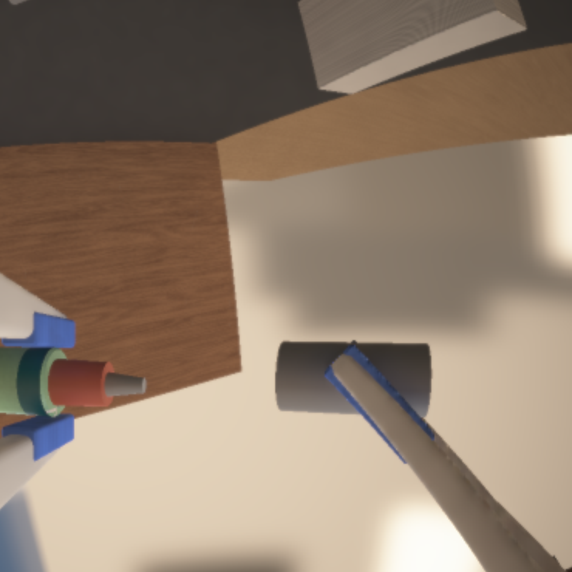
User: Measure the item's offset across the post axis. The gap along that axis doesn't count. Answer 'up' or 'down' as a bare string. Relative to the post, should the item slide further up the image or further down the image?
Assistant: down
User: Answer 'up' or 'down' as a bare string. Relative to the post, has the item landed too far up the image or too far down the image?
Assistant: up
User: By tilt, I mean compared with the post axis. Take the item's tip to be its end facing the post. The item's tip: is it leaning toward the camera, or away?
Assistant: away
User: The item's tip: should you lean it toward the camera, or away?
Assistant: toward
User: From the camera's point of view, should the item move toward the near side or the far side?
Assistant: Toward the near side.
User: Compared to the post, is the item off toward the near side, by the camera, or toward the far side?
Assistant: Toward the far side, 6.1 mm.
